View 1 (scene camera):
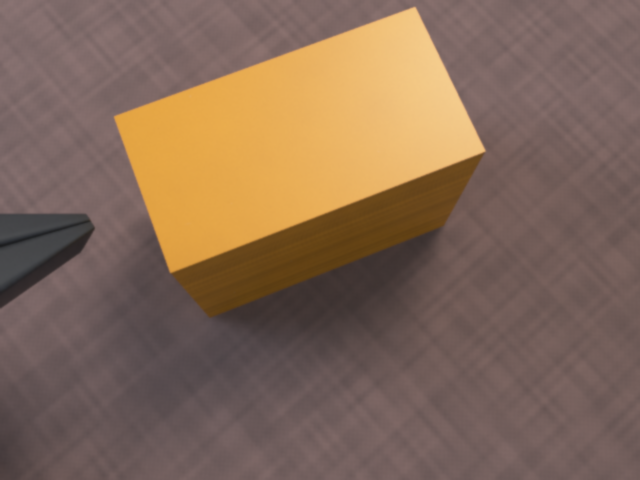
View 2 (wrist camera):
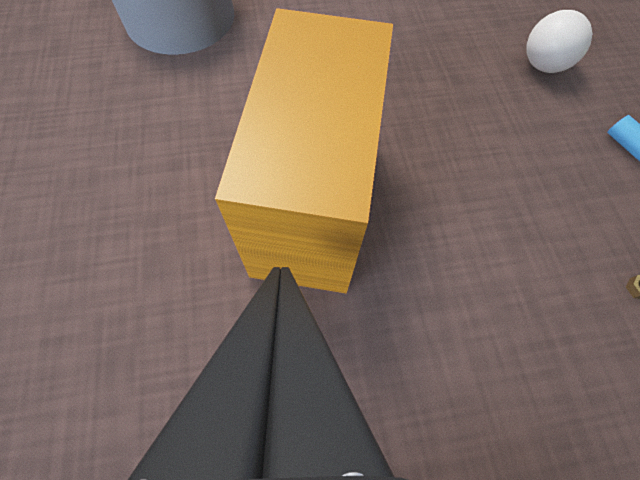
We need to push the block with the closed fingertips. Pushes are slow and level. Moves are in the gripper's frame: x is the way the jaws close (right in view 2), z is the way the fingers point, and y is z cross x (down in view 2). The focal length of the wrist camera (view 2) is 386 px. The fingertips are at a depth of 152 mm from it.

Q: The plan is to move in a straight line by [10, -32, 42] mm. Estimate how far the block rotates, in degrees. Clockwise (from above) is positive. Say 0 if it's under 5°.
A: 0

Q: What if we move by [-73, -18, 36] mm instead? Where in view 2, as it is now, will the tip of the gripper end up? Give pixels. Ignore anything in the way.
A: [121, 207]

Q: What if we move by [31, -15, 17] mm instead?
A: [357, 229]

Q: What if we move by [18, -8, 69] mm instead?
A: [321, 198]

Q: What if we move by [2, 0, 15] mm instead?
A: [289, 264]
